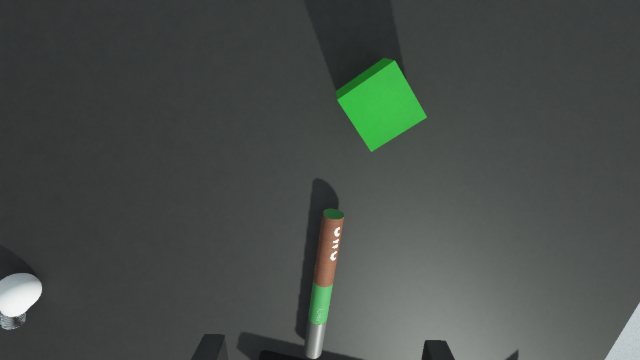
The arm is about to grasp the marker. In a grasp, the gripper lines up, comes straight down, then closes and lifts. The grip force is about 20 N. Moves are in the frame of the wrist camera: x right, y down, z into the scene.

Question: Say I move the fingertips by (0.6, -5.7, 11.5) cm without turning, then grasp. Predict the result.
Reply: The fingers miss it, and close on air.

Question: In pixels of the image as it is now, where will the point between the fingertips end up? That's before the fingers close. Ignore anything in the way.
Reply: (329, 192)
